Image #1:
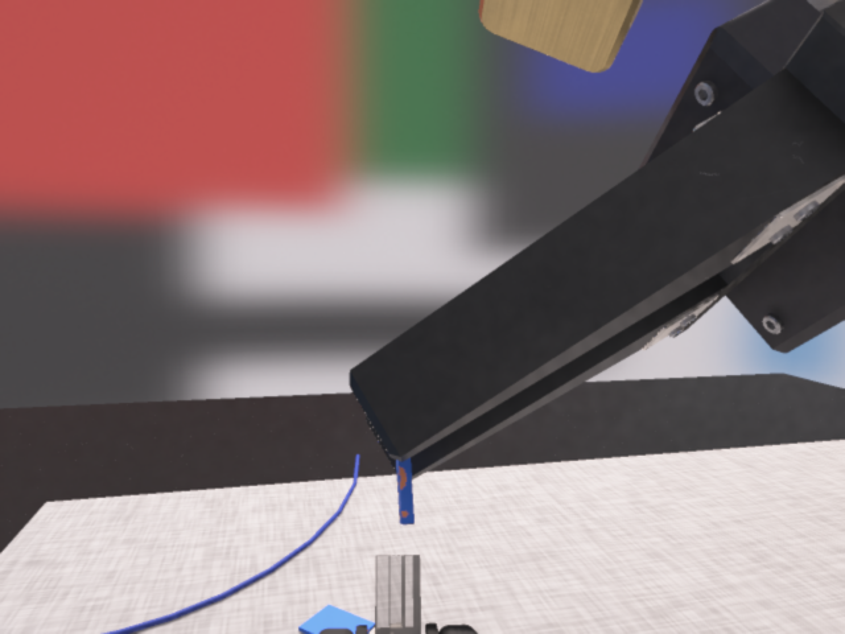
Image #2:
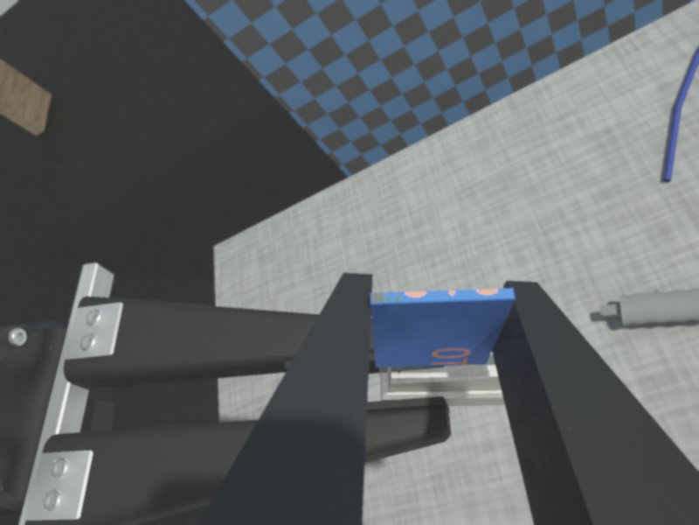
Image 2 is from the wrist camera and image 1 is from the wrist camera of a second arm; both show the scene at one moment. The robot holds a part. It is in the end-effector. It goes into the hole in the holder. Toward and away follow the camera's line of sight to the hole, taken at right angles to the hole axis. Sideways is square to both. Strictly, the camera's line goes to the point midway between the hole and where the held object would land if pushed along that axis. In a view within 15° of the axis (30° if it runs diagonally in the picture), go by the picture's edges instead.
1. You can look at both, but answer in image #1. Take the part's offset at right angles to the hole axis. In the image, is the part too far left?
No

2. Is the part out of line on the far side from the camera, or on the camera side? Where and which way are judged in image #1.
On the camera side, 6.4 mm.

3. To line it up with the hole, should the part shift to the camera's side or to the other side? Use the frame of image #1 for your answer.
the other side

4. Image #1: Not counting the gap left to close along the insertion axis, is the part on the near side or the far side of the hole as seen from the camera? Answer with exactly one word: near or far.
near

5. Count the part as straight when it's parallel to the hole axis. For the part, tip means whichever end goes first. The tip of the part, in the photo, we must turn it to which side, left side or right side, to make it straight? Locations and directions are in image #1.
left

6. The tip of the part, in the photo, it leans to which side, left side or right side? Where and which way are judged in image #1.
right

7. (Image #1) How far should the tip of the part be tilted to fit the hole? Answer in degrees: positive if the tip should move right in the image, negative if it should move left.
-3°

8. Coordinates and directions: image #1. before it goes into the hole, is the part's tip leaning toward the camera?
no

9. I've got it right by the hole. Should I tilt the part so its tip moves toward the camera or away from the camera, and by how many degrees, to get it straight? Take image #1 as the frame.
Tip toward the camera, 3°
